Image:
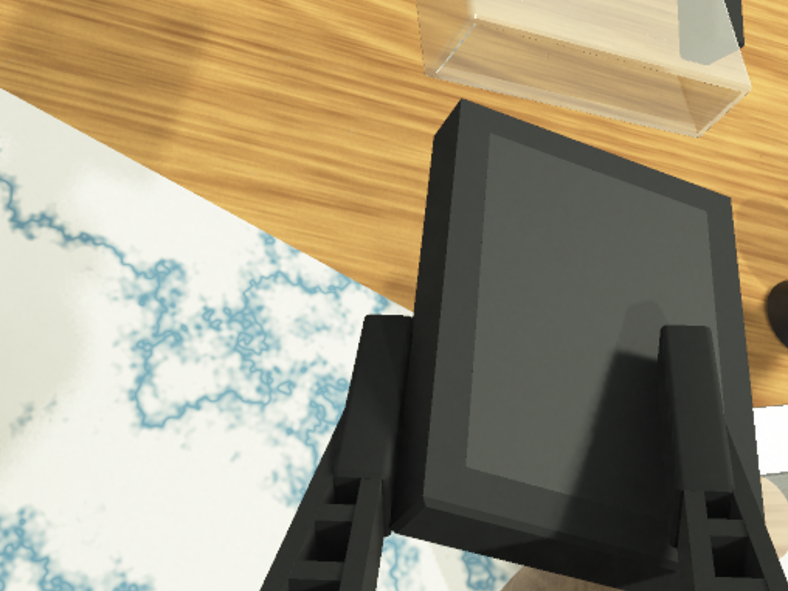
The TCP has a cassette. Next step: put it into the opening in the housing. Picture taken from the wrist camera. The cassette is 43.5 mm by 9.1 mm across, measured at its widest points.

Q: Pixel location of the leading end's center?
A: (585, 163)

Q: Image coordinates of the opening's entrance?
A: (595, 83)

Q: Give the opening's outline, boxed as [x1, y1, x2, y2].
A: [443, 28, 734, 129]

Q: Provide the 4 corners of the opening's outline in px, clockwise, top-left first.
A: (477, 28), (734, 94), (696, 129), (443, 71)

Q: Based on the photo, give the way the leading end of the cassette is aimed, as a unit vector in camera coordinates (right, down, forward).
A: [0.03, -0.70, 0.71]

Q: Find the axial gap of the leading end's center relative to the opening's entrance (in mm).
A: 9.1 mm

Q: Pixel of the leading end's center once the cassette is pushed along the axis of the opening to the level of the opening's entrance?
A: (574, 112)

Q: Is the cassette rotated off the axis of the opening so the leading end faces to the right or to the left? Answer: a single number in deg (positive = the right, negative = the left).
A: +9

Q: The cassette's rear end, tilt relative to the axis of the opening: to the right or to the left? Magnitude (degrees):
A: Left, 9°

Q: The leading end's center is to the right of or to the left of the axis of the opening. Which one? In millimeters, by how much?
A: Left, 3.8 mm

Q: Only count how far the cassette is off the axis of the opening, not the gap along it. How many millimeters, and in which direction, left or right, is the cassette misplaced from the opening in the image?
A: 3.8 mm, left

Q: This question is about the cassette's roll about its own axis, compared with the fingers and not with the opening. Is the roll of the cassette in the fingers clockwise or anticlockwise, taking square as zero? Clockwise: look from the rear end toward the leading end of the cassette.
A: Clockwise

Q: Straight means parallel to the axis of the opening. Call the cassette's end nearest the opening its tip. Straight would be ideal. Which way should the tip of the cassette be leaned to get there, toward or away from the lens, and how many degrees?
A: Toward the lens, 9°

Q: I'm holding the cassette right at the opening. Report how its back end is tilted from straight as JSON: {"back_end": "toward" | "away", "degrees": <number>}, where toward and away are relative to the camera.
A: {"back_end": "toward", "degrees": 9}

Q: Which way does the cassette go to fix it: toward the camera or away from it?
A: Toward the camera, 6.1 mm.

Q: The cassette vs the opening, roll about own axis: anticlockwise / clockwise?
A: Anticlockwise
